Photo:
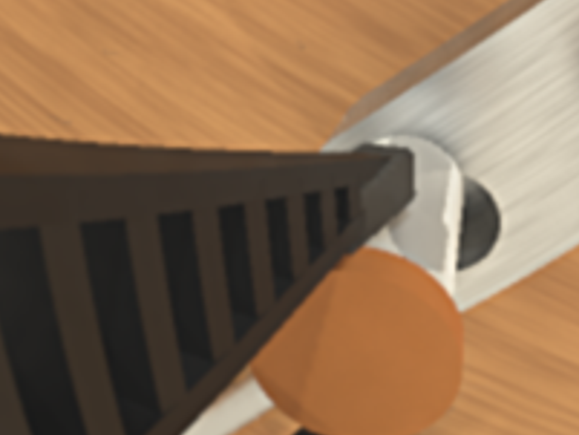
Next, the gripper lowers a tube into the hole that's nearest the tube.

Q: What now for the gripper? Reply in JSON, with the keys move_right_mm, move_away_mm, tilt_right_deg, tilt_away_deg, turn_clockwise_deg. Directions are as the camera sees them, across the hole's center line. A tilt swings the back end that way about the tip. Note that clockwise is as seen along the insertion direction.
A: {"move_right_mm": 7.7, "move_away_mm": 5.8, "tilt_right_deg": 0, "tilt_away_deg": 0, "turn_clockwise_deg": 0}
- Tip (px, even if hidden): (406, 187)
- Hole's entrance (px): (444, 223)
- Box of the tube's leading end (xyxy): [356, 139, 457, 232]
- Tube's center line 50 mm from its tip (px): (358, 343)
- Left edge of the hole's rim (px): (388, 211)
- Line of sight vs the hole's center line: 24°
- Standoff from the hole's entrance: 1 mm
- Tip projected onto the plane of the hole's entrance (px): (407, 184)
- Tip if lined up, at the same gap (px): (443, 225)
